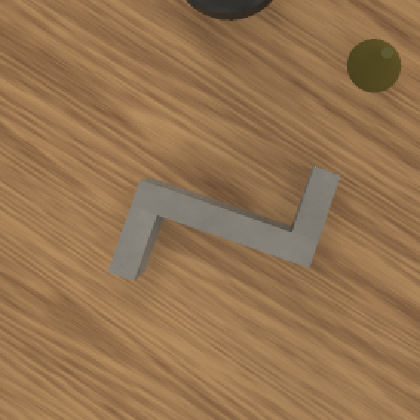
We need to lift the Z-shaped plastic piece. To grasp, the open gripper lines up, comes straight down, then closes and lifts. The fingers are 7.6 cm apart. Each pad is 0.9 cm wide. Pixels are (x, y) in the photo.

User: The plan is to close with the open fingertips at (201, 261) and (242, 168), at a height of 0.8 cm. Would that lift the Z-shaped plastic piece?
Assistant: Yes.
